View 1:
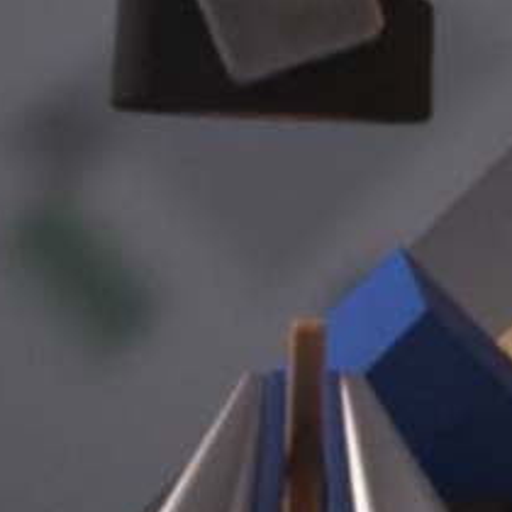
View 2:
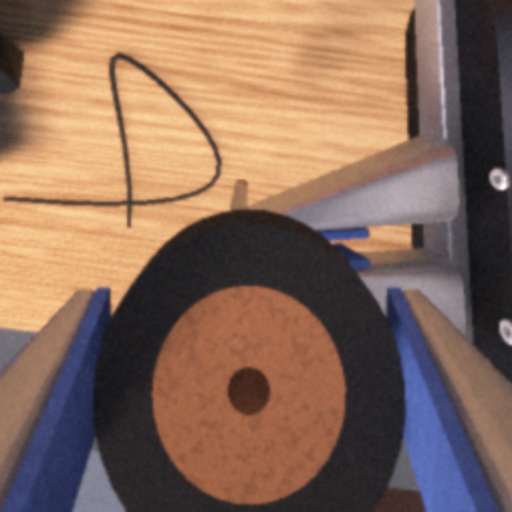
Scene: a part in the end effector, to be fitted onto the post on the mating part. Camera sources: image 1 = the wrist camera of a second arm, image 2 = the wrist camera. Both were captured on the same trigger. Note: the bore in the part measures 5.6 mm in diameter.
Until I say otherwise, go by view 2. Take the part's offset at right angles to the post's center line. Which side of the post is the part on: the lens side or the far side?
the far side

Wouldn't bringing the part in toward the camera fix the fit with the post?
Yes

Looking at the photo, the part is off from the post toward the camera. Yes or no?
No

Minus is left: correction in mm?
-3.5 mm

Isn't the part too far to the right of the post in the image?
Yes
